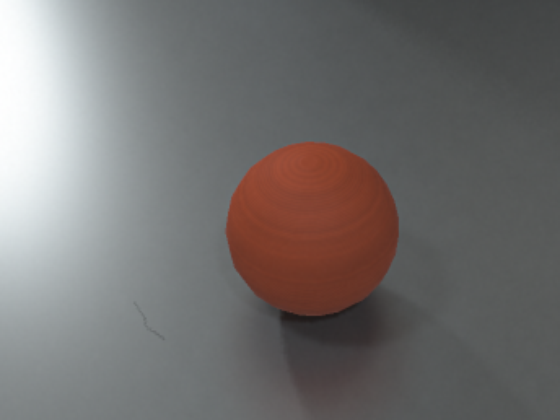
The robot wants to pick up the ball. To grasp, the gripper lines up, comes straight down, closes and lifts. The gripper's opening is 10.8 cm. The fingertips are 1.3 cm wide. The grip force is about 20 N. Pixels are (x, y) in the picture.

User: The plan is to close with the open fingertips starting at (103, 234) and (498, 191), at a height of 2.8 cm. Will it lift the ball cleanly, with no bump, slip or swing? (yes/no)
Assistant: yes
